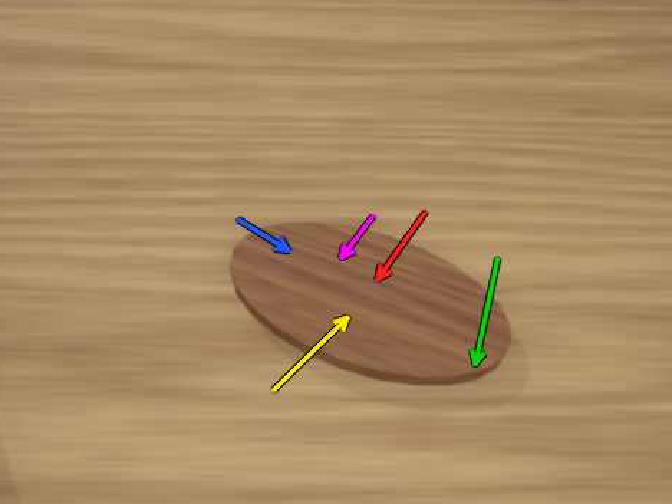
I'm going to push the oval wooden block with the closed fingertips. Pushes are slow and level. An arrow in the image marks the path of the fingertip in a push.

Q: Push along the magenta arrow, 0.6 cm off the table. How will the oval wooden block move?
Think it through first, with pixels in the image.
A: The push goes from [372, 216] to [341, 257].
In the image, it goes mostly down.
The center of mass is at [366, 299].
The push's line passes left of the center of mass.
Pushing down, left of the center of mass, turns it counterclockwise.
Answer: It slides, and turns counterclockwise by about 20° (seen from above).
